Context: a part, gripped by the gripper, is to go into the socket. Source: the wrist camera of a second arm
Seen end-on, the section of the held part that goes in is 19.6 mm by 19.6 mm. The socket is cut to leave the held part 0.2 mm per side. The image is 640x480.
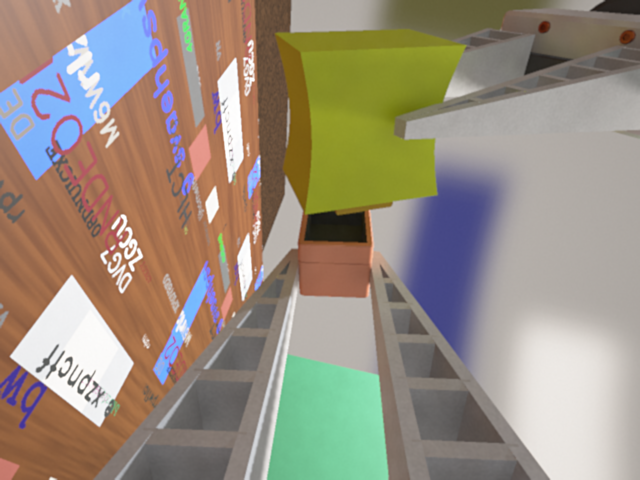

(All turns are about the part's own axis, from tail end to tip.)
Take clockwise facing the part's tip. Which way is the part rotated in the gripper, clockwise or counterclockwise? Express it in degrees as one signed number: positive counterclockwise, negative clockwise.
16.4
